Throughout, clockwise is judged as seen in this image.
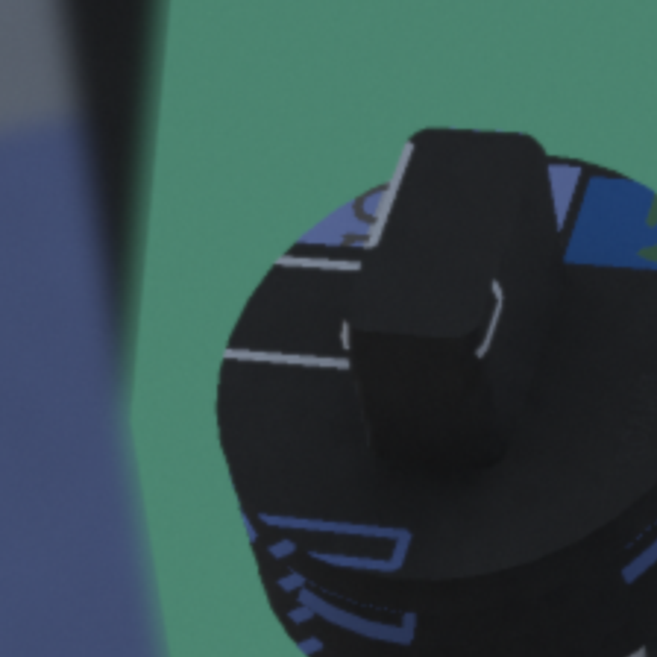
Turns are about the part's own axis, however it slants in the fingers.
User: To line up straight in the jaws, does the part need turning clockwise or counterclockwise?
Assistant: Counterclockwise
